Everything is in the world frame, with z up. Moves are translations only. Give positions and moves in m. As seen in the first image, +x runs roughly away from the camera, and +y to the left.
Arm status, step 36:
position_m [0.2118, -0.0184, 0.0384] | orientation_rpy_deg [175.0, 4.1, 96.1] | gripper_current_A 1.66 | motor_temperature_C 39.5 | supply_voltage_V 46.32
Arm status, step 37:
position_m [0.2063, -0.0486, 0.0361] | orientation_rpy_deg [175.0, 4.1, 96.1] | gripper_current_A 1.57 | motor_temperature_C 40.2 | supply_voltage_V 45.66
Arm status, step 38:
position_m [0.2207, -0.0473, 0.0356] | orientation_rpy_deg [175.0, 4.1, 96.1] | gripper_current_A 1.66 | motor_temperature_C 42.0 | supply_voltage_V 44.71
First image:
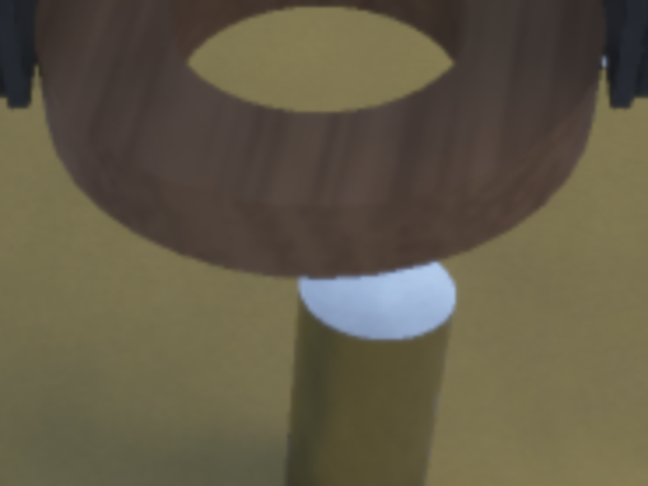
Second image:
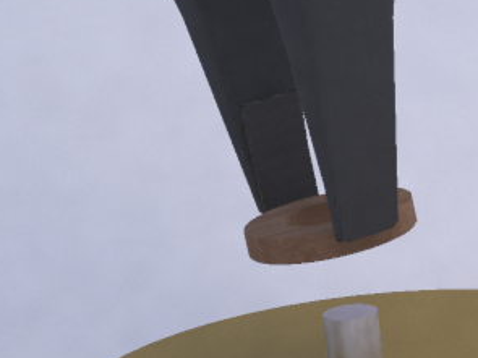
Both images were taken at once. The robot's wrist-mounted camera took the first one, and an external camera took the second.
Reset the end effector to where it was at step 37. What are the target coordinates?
[0.2063, -0.0486, 0.0361]
